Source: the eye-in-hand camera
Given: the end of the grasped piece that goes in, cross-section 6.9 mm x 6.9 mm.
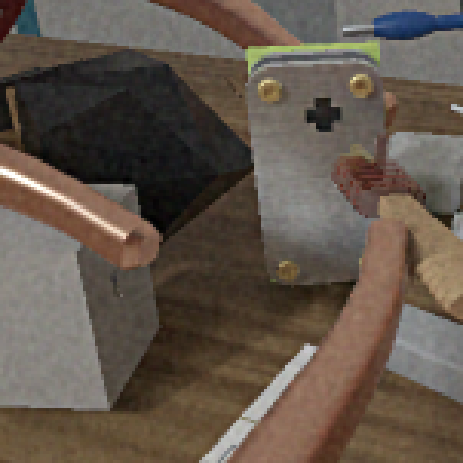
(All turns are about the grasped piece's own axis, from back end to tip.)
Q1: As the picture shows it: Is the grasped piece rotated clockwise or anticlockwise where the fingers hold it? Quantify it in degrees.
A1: 12° clockwise

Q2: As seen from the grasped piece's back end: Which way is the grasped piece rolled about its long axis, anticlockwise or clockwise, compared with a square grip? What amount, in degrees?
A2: 12° clockwise
